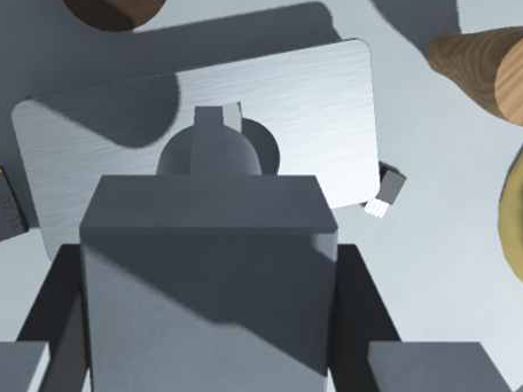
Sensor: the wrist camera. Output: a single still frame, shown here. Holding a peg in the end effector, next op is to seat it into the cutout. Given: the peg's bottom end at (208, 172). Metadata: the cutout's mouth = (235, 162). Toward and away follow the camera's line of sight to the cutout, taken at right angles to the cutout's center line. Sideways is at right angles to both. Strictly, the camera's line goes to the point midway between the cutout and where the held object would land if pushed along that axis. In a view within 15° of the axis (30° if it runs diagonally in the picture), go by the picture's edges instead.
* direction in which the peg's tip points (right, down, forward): [0.00, -0.34, 0.94]
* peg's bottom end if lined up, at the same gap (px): (254, 190)
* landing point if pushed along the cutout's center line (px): (194, 145)
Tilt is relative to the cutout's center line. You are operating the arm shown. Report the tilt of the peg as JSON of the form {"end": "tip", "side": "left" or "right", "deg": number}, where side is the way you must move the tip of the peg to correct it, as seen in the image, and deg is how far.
{"end": "tip", "side": "left", "deg": 9}
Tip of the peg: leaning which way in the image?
Right
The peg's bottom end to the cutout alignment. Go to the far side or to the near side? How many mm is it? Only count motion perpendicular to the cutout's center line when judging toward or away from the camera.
far side, 15.8 mm
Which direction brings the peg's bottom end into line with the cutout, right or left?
right
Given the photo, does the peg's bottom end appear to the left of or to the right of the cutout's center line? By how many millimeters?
left, 10.8 mm
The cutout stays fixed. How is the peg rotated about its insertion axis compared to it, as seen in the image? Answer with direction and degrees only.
clockwise 9 degrees
